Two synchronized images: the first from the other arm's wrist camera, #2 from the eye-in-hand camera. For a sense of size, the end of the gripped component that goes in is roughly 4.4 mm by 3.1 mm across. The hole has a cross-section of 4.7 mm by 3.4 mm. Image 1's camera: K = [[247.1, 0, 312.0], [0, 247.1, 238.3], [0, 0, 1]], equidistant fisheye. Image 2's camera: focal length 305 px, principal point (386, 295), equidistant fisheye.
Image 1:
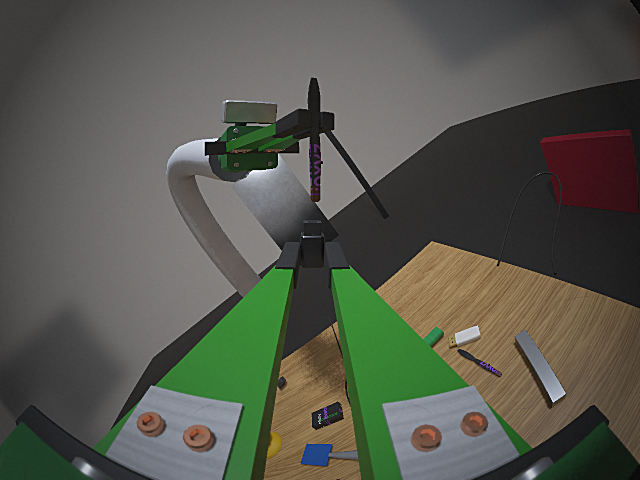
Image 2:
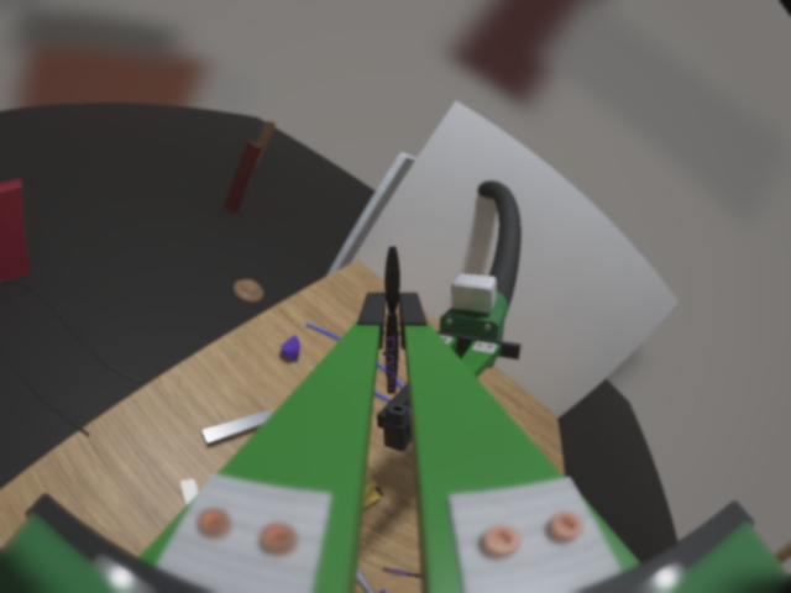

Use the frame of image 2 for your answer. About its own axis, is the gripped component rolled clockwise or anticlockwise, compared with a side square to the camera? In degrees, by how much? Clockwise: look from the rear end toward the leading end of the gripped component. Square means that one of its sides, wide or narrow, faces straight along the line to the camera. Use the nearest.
Hard to tell from this view: probably between 25 degrees clockwise and 32 degrees anticlockwise. I'd look again from closer, or from another side.
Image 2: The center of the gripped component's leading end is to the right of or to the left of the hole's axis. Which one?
Left
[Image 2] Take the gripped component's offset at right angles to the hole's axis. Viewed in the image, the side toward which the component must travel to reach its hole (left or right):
Right
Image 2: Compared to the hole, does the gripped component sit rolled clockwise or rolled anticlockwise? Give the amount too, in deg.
Hard to tell from this view: somewhere between 16 degrees clockwise and 40 degrees anticlockwise. A closer look or another angle would help.
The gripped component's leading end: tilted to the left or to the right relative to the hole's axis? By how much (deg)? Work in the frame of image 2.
Left, 1 degree
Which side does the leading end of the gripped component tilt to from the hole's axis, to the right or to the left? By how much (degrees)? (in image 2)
Left, 1 degree
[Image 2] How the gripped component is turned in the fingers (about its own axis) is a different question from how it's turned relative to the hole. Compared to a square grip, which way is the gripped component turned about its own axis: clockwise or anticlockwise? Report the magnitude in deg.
Hard to tell from this view: somewhere between 15 degrees clockwise and 41 degrees anticlockwise. I'd look again from closer, or from another side.
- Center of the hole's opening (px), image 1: (312, 221)
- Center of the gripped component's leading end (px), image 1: (315, 201)
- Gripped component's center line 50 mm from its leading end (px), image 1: (314, 109)
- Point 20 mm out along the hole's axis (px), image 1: (312, 183)
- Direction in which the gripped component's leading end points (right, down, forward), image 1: [0.01, 0.97, 0.25]
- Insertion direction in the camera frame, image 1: [0.00, 0.97, 0.24]
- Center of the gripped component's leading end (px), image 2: (391, 393)
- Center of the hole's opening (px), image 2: (397, 408)
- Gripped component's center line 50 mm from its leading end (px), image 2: (392, 290)
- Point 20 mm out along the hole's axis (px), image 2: (397, 374)
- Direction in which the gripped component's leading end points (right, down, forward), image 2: [0.00, 0.97, 0.25]
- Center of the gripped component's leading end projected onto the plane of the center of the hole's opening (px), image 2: (391, 410)
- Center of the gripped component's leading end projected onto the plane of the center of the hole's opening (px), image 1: (315, 221)
